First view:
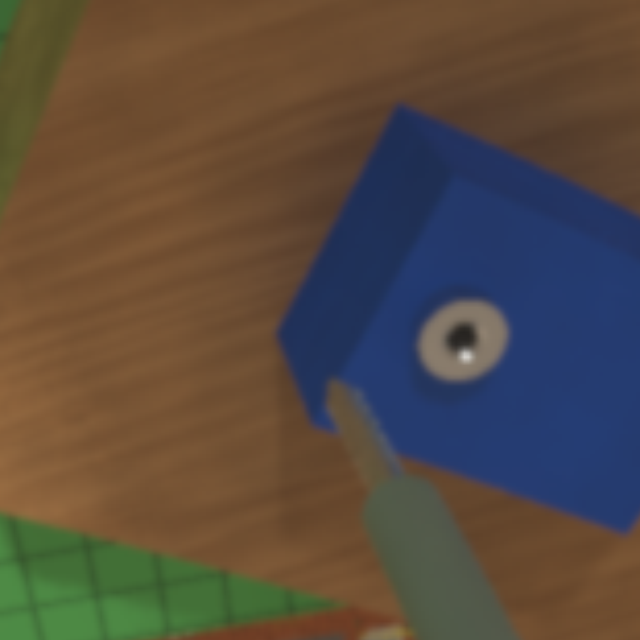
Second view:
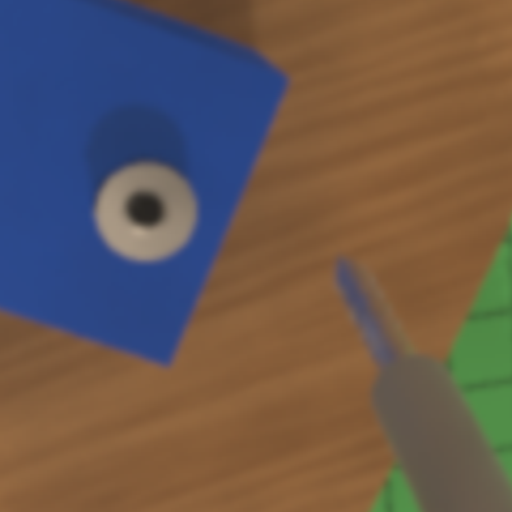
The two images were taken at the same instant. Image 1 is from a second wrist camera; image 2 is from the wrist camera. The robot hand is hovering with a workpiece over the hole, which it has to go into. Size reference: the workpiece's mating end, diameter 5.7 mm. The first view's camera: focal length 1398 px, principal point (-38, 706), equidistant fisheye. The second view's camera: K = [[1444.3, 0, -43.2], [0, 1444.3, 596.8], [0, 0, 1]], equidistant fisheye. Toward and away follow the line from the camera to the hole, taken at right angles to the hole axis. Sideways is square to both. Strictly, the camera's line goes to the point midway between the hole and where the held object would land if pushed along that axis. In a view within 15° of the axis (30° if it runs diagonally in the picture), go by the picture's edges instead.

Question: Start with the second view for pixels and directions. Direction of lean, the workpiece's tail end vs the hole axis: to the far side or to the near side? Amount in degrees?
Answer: 8° to the far side

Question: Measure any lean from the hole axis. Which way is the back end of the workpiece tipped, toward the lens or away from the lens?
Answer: Away from the lens

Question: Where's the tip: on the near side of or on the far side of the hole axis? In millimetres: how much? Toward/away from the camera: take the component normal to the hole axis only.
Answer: 16 mm to the far side

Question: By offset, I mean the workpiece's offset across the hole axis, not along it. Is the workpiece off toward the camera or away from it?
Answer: away
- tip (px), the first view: (332, 379)
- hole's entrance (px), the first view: (463, 340)
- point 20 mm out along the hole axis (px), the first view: (501, 406)
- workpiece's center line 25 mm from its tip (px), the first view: (371, 453)
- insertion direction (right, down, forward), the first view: [-0.03, -0.72, 0.70]
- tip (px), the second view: (339, 255)
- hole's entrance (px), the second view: (146, 212)
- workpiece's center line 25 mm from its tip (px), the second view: (380, 331)
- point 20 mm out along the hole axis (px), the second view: (159, 246)
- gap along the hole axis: 16 mm
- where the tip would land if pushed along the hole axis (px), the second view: (318, 227)
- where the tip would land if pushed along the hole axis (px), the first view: (309, 327)

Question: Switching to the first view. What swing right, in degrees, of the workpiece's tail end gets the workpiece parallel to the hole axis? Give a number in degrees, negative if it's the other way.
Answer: -3

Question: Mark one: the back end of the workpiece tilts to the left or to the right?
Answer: right
